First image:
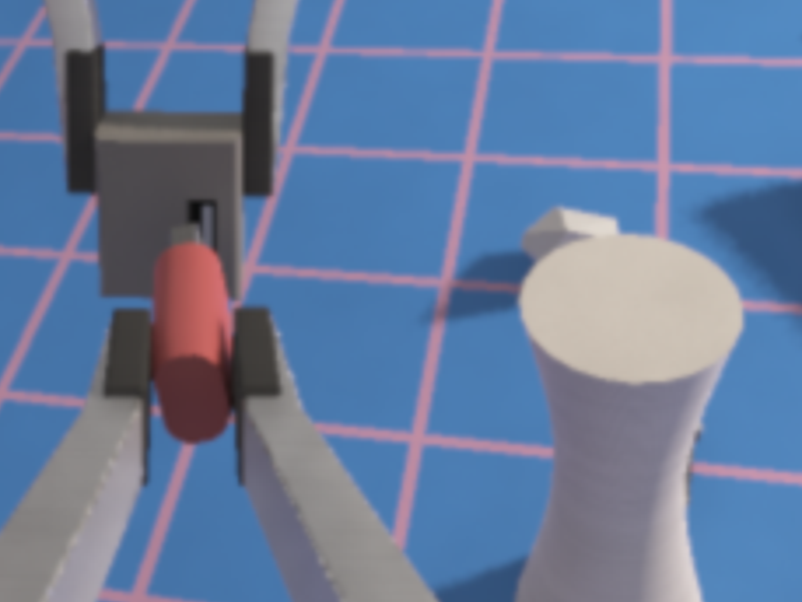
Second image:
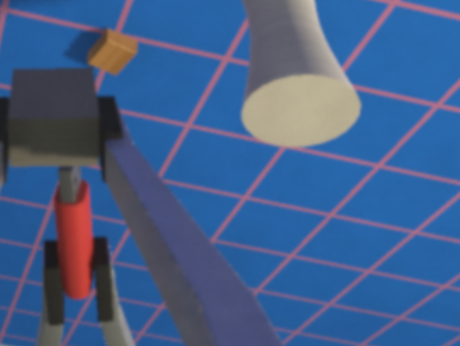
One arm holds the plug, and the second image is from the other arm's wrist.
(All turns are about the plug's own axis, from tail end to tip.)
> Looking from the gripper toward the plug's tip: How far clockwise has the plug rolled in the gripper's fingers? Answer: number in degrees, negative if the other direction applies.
-12

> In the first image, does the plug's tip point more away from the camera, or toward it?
away

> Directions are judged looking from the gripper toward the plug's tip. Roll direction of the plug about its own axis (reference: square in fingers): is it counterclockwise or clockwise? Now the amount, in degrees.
counterclockwise, 12°

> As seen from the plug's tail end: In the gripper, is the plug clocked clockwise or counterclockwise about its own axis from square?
counterclockwise
